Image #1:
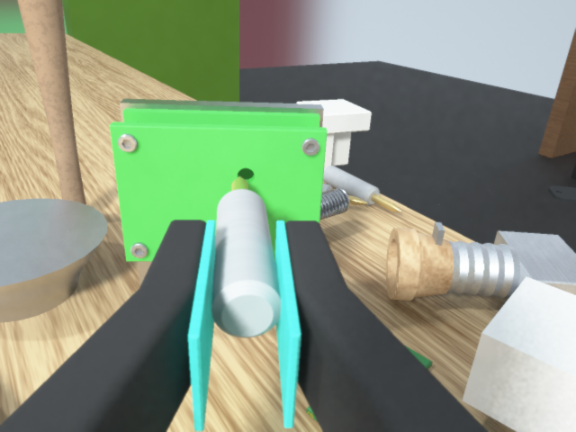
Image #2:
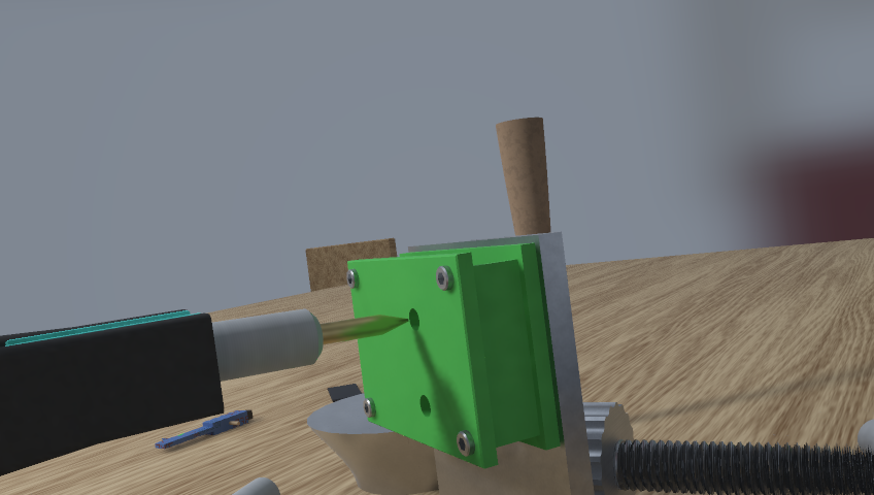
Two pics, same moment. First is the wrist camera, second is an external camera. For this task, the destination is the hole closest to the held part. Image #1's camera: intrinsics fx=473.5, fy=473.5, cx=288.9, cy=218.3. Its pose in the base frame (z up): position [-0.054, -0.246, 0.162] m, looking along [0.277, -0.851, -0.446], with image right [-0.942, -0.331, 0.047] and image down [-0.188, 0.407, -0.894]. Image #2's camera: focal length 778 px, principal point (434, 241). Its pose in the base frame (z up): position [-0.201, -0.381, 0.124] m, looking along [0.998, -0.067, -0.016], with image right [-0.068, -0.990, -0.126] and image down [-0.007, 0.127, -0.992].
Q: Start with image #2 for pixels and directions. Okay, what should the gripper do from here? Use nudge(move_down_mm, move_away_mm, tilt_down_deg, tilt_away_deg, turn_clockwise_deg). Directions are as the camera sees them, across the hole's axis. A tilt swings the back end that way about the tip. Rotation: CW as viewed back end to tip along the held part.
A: nudge(0.2, -2.1, 1, 2, 0)
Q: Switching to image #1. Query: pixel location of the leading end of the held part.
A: (239, 177)
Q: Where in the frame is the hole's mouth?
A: (245, 176)
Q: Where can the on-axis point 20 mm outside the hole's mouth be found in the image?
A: (245, 200)
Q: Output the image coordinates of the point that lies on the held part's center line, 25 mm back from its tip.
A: (241, 206)
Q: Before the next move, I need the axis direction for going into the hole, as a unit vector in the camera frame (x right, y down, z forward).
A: [-0.08, -0.45, 0.89]
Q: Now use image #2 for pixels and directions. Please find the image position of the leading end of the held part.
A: (407, 320)
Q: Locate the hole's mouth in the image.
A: (414, 319)
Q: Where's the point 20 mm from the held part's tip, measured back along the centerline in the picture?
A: (339, 331)
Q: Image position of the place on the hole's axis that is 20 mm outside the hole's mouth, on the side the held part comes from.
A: (345, 332)
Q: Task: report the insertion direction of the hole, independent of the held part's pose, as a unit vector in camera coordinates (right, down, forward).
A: [0.88, -0.12, 0.46]
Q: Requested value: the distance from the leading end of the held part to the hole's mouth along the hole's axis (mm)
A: 0.9 mm
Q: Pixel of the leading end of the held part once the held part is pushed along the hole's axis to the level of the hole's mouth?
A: (410, 319)
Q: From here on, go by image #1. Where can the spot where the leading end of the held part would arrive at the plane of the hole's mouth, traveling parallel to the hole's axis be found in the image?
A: (239, 176)
